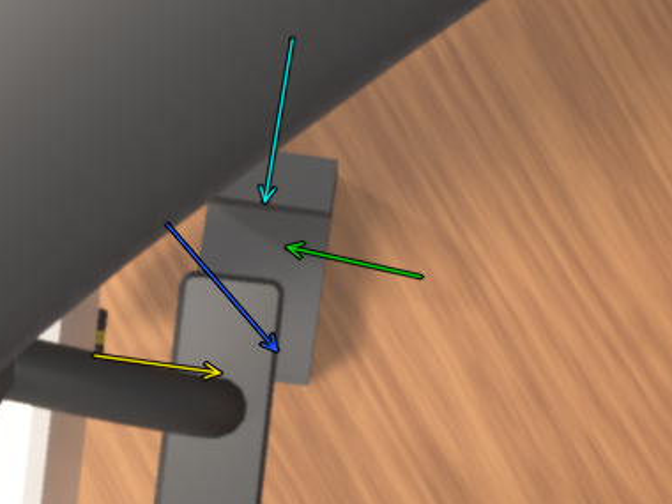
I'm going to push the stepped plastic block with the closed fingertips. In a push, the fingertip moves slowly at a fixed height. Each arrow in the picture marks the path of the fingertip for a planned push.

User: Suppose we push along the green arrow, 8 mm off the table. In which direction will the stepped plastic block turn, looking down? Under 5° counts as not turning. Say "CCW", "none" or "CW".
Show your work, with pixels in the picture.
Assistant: The push goes from [421, 276] to [287, 247].
In the picture, it goes mostly left.
The center of mass is at [264, 242].
The push's line passes through the center of mass.
Pushing left, through the center of mass, slides it with almost no turn.
Answer: none
